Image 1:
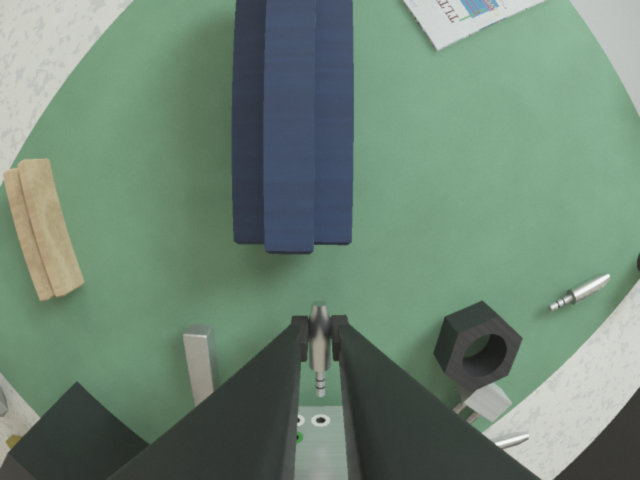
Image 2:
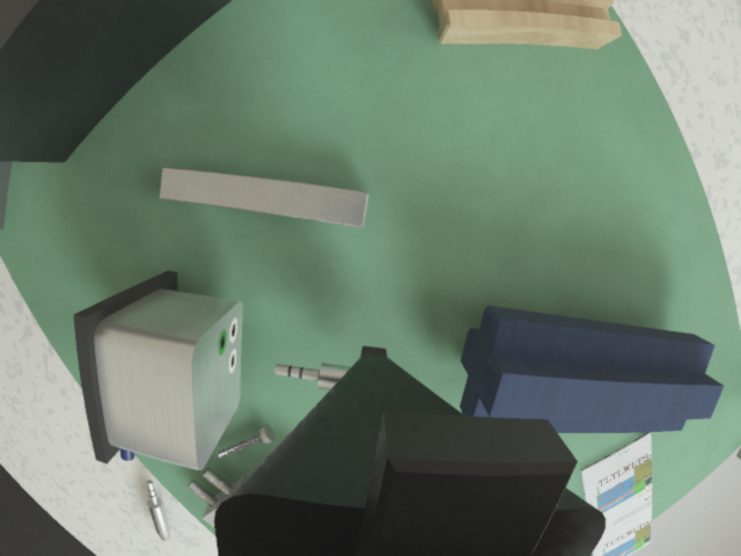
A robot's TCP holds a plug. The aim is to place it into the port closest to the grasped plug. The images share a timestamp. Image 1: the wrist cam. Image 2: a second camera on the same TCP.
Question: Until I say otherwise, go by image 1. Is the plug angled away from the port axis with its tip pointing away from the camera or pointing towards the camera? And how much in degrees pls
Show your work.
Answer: If it were straight, the plug would be seen about 52° from end-on
It's seen about 52° from end-on
Its back end leans 52 - 52 = 0°
Answer: 0°
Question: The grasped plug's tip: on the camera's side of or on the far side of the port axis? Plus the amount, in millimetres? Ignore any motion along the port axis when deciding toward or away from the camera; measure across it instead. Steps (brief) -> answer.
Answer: Image 1: tip at (320, 395), port at (320, 420)
Image 2: tip at (275, 368), port at (232, 360)
Let g be the gap along the axis, d the offset away from image 1's camera, and s the offset to the right in image 1
s ≈ 0.0 mm
In image 1 it looks 10.1 mm out along the axis: 0.75 g + 0.66 d = 10.1
In image 2 it looks 13.3 mm out along the axis: 0.96 g + 0.24 d + 0.12 s = 13.3
Solving: g = 14.0 mm, d = -0.6 mm
Answer: camera's side, 0.6 mm
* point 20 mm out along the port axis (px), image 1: (320, 382)
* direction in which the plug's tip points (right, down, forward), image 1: [0.02, 0.98, 0.20]
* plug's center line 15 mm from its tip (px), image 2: (323, 375)
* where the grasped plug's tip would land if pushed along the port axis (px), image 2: (232, 361)
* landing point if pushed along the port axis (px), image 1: (320, 421)
